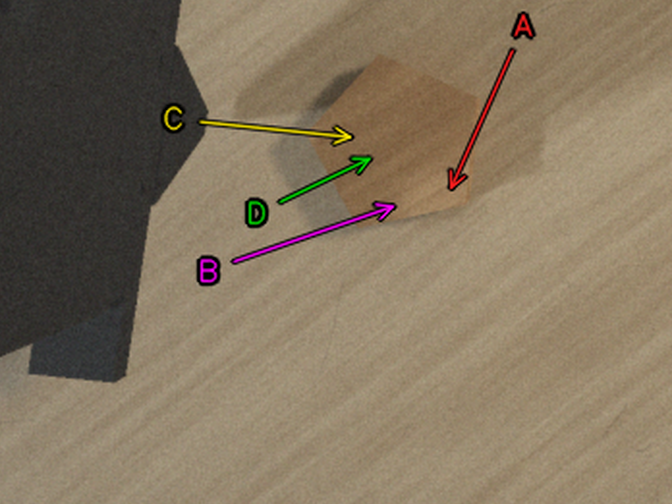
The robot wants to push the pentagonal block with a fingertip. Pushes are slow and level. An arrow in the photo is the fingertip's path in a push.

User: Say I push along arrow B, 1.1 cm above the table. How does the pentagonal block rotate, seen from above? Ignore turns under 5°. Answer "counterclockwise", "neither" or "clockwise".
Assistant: counterclockwise
